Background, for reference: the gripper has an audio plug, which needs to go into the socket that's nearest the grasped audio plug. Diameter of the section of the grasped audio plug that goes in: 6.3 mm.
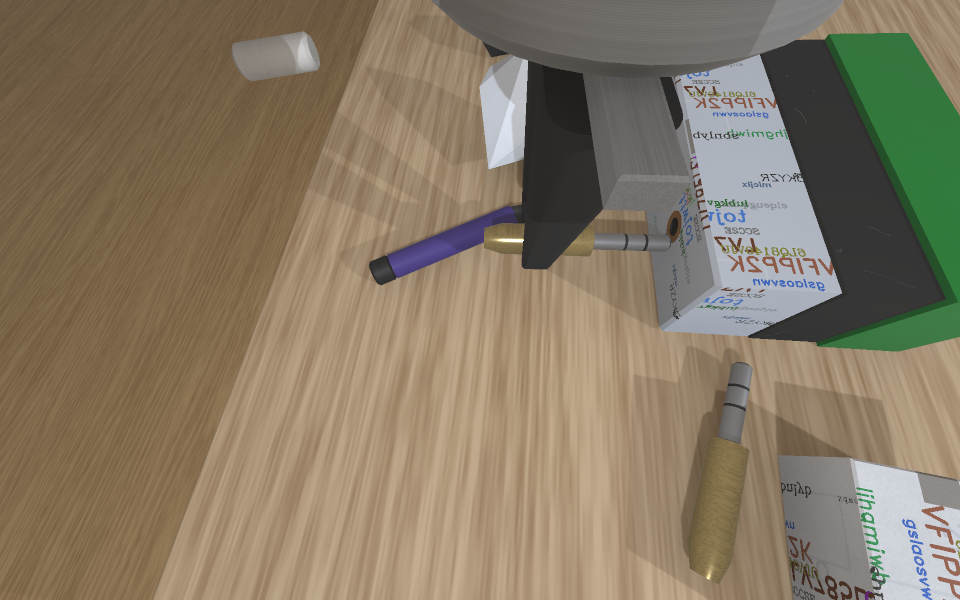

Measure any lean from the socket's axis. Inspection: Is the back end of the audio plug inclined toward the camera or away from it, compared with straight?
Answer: The back end is inclined 5° toward the camera.
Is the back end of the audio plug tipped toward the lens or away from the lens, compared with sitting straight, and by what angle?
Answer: Toward the lens, 5°
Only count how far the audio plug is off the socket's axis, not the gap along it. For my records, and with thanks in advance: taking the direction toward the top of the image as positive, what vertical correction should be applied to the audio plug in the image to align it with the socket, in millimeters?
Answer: +6.2 mm
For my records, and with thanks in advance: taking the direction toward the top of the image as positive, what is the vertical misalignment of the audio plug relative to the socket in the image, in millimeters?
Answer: -6.2 mm
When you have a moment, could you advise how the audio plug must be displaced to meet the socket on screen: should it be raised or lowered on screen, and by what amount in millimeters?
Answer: Raised, 6.2 mm
